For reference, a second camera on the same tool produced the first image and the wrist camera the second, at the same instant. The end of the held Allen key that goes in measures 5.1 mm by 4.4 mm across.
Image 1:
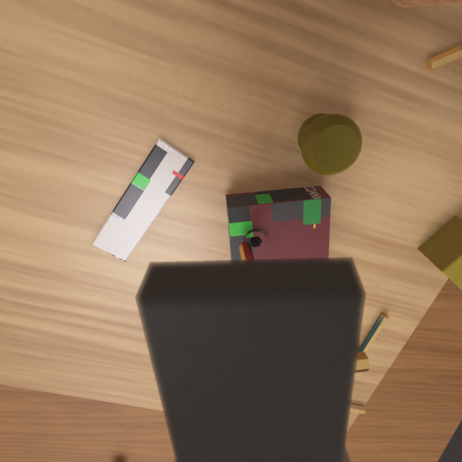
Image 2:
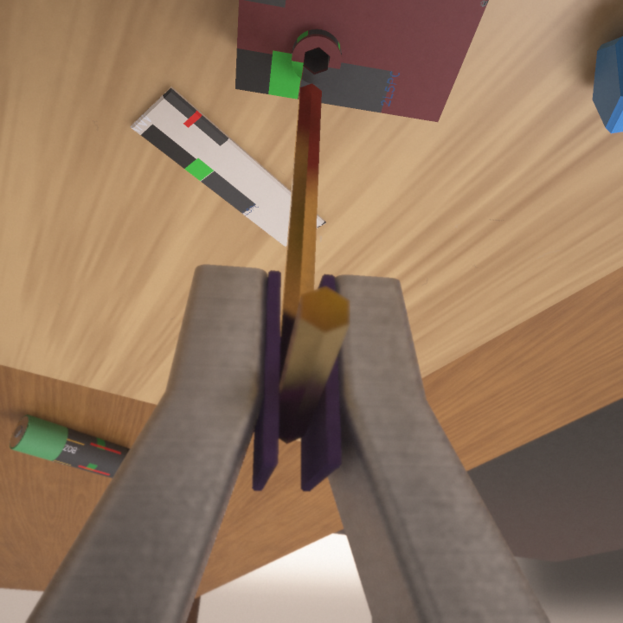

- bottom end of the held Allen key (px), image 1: (244, 246)
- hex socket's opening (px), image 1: (255, 241)
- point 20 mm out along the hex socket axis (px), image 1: (262, 265)
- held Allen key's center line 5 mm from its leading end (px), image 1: (246, 251)
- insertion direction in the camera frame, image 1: [-0.08, -0.43, 0.90]
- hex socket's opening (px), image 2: (316, 61)
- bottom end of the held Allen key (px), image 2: (310, 93)
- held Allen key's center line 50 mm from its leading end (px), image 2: (298, 285)
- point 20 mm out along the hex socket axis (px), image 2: (313, 121)
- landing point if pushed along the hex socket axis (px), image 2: (310, 84)
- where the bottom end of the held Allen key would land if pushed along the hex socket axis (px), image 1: (244, 242)
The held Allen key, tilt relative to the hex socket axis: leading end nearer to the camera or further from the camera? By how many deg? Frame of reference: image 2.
0.0 degrees
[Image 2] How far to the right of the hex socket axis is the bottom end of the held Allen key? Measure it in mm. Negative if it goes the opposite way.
-1
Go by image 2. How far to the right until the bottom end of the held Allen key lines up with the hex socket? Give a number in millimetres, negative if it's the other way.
+1
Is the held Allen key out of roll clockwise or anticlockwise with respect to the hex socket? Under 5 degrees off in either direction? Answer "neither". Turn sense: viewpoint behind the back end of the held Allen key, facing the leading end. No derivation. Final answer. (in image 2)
neither
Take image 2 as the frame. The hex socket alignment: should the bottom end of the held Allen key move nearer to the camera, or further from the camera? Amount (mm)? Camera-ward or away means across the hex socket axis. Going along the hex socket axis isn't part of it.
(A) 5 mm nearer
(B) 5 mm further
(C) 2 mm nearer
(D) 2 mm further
A
